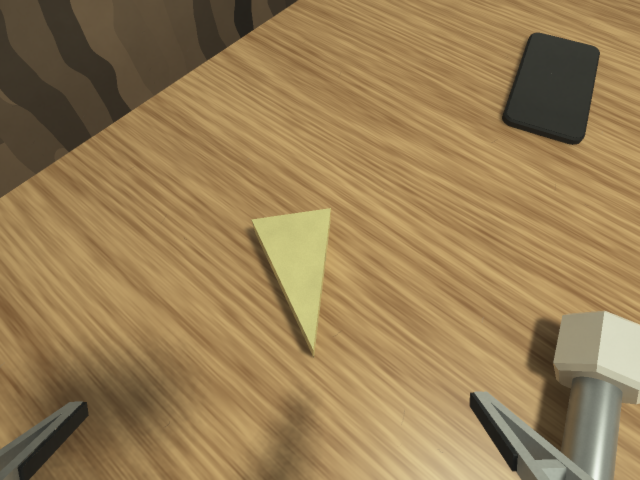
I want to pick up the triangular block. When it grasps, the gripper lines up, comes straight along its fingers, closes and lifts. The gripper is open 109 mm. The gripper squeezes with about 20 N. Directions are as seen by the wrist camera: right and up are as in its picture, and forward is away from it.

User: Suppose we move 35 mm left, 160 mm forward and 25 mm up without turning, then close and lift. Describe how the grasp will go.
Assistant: It's held firmly, and lifts cleanly.

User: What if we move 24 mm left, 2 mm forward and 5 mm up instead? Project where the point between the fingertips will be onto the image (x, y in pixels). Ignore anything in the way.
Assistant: (198, 382)

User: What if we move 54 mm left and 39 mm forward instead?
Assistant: (149, 361)

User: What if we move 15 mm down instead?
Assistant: (279, 456)

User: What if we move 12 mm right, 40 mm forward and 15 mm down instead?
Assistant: (320, 400)

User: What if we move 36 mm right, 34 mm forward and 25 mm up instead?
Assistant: (384, 297)

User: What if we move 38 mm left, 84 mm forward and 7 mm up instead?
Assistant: (220, 320)

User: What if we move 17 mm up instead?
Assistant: (279, 343)
